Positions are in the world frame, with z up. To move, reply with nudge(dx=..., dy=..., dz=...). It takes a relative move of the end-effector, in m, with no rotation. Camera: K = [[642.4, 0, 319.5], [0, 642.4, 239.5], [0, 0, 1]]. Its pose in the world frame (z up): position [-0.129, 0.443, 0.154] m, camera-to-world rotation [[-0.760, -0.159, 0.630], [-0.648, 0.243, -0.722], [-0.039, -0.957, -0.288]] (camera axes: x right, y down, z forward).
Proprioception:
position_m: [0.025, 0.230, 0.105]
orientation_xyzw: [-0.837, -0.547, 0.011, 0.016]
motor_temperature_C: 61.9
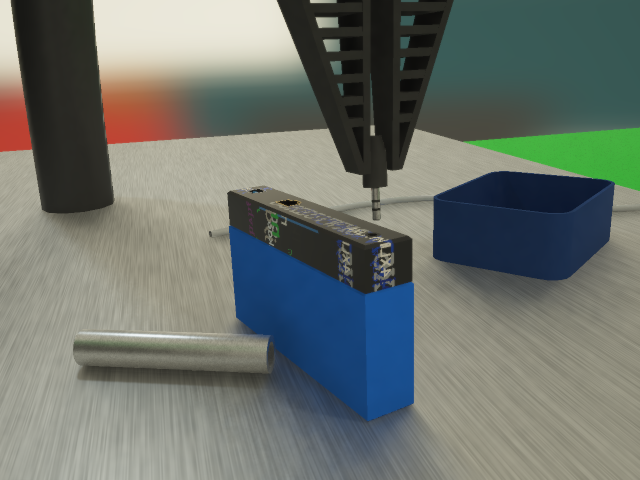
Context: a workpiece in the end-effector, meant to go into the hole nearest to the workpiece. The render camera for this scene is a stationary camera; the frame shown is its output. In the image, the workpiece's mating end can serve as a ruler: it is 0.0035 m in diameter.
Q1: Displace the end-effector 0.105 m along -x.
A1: nudge(dx=-0.105, dy=0.000, dz=0.000)
